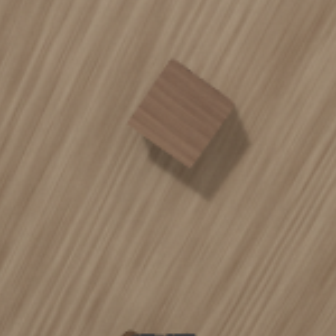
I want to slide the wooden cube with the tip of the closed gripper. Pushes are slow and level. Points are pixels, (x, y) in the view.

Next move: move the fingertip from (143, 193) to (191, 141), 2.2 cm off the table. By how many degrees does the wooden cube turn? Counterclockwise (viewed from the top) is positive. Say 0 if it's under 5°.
30
